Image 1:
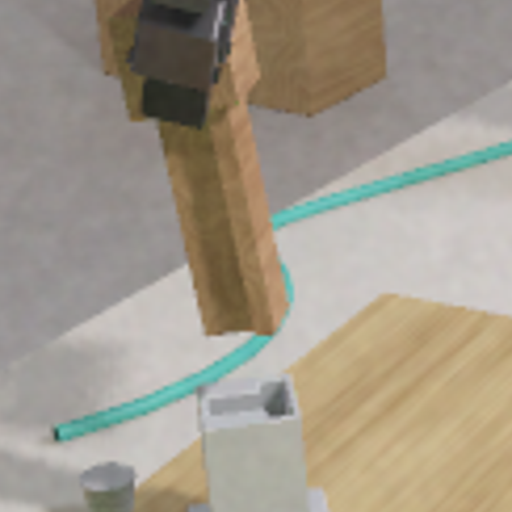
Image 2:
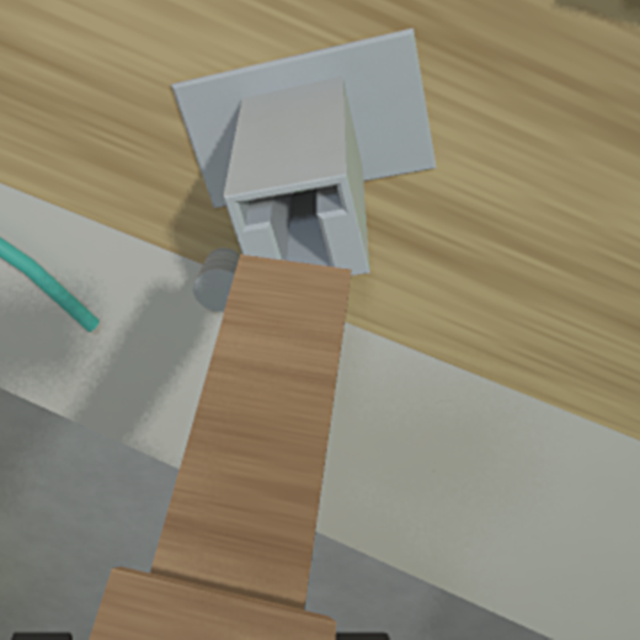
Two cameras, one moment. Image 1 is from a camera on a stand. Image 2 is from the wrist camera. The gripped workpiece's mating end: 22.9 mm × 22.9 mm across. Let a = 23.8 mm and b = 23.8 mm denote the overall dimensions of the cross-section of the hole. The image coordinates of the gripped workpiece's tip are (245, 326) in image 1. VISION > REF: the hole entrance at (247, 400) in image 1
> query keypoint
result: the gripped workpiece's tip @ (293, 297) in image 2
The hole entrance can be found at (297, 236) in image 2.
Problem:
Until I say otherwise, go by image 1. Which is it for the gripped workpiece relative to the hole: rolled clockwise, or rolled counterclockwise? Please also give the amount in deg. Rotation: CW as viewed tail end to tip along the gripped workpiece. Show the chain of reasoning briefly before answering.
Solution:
Across its tip, its midline runs from (210, 331) to (281, 321)
Matched to the hole, that would run from (209, 334) to (281, 318)
So it's rolled about 16° clockwise
Final answer: Clockwise, 16°

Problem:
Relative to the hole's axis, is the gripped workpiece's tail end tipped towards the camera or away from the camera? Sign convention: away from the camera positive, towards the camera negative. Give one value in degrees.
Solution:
8
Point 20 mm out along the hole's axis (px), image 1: (241, 341)
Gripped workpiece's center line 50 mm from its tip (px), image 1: (210, 166)
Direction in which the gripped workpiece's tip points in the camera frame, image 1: [0.18, 0.94, 0.28]
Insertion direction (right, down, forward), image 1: [0.06, 0.91, 0.41]
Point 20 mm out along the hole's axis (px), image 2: (295, 289)
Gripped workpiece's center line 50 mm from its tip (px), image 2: (249, 511)
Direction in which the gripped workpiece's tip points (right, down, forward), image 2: [0.25, -0.66, 0.70]
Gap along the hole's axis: 24.8 mm
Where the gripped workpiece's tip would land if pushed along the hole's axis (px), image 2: (297, 230)
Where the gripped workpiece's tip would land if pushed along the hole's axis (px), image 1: (253, 400)

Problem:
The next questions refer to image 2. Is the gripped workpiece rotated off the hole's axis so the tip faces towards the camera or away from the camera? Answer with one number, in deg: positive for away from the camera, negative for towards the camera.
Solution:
-8

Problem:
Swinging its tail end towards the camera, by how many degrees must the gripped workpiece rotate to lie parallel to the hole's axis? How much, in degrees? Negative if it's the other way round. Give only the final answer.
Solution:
8
